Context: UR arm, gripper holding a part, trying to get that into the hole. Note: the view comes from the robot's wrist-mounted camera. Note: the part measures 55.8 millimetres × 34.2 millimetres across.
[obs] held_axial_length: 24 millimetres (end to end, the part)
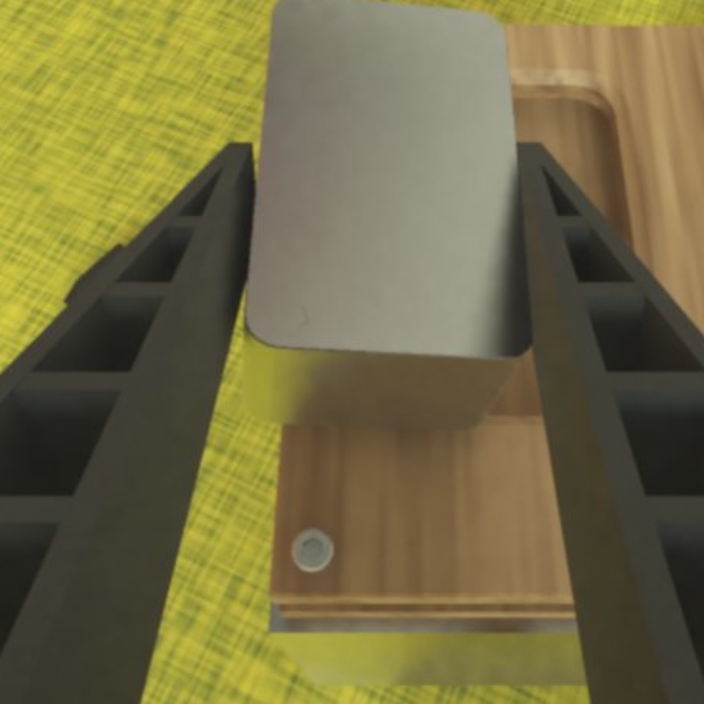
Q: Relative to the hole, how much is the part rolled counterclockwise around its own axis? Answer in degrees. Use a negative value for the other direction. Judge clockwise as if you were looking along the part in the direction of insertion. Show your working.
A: Across its lower end, its midline runs from x=255, y=241 to x=479, y=255
Matched to the hole, that would run from x=255, y=239 to x=479, y=256
So it's rolled about 1° counterclockwise
=> 1

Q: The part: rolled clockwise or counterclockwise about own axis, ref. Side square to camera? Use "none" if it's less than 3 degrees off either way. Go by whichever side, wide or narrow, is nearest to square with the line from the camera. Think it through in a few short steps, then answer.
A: Across its lower end, its midline runs from x=255, y=241 to x=479, y=255
Square to the camera, that would run from x=259, y=222 to x=478, y=274
So it's rolled about 11° counterclockwise
=> counterclockwise

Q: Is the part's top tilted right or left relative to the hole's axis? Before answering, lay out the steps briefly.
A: Lower end at x=369, y=248
20 mm back along its center line: x=387, y=174
If it were straight, that would be at x=366, y=178
The difference has a component of 19.6 px right
At about 7.44 px/mm, that's 19.6 / 7.44 = 2.6 mm
Its top leans asin(2.6 / 20) = 7° that way, so its lower end points left
=> right

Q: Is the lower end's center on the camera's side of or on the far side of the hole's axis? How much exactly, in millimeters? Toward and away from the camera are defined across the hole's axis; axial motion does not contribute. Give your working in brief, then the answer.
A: Lower end at x=369, y=248, hole at x=514, y=226
Gap along the axis ≈ 5.1 mm
Pushed straight in, it lands at x=369, y=263
Its miss has a component of 52.2 px towards the camera
Scale that way ≈ 5.56 px/mm
Offset = 52.2 / 5.56 = 9.4 mm
=> 9.4 mm to the camera's side
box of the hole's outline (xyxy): [390, 76, 662, 412]
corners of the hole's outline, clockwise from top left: x=393, y=76, x=613, y=78, x=662, y=412, x=390, y=410
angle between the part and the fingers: 63 degrees
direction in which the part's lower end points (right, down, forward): [-0.16, 0.56, 0.81]
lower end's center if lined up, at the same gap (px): x=517, y=210
